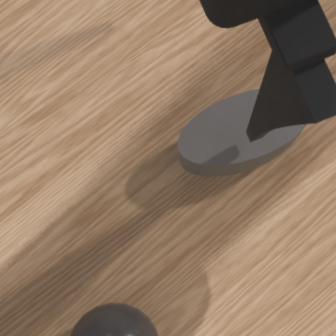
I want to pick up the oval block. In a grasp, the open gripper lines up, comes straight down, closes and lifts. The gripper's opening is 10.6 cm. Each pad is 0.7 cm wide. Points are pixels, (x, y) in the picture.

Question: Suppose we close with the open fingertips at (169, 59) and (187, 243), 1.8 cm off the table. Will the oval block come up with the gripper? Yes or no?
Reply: No
